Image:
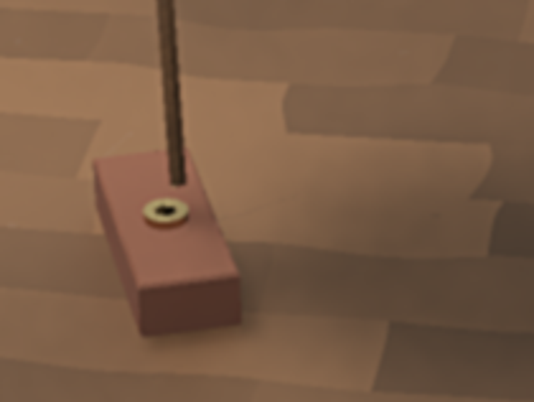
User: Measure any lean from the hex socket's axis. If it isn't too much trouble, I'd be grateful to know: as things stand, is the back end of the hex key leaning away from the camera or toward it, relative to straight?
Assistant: Away

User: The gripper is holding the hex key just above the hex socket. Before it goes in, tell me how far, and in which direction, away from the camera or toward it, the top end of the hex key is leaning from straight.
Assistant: 8 degrees, away from the camera

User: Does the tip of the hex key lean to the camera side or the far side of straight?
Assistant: It leans to the camera side, by 8°.

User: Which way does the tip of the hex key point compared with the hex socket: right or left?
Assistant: Right

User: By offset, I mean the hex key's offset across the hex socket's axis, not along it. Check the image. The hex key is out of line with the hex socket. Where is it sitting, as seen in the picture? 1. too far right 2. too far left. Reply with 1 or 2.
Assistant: 1

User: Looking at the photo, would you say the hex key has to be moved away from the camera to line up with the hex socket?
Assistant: No
